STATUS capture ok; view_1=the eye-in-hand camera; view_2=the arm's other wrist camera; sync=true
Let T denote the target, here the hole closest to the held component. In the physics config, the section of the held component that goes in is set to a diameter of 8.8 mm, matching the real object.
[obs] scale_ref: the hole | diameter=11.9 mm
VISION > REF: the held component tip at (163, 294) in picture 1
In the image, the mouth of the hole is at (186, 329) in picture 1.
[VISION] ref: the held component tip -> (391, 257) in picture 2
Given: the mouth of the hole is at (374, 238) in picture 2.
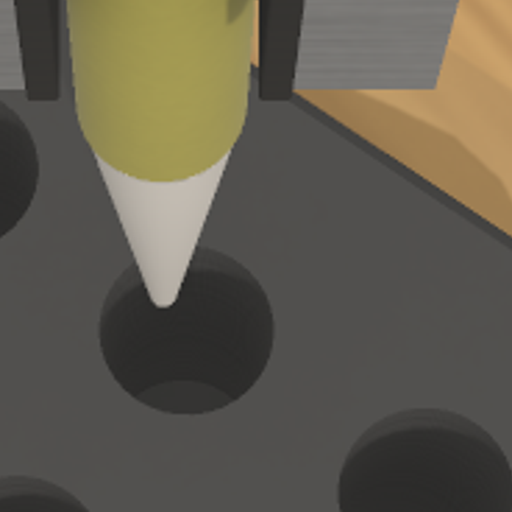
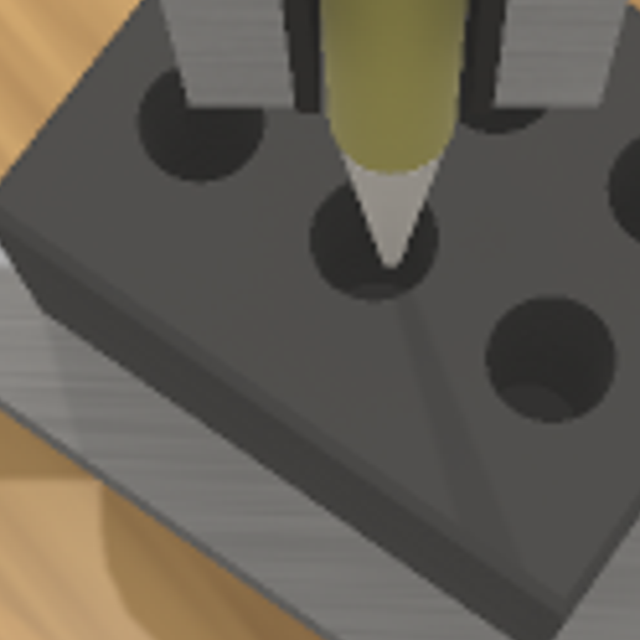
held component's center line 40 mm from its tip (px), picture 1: (161, 52)
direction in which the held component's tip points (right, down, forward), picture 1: [0.00, 0.18, 0.98]
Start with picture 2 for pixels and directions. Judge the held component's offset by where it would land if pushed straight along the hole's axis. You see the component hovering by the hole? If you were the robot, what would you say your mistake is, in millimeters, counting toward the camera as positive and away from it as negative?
+2 mm
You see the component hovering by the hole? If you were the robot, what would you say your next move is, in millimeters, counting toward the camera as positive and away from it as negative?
-2 mm
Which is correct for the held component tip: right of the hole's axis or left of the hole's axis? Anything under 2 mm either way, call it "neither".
neither
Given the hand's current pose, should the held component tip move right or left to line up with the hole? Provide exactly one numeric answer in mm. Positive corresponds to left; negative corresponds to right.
+2
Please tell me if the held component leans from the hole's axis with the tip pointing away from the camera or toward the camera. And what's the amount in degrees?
0°
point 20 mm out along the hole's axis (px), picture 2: (371, 159)
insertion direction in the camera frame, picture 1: [0.00, 0.18, 0.98]
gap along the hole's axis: 1 mm
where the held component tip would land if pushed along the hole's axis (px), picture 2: (391, 261)
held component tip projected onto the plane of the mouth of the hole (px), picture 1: (163, 299)
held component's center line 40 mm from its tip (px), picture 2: (392, 78)
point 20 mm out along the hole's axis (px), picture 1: (189, 229)
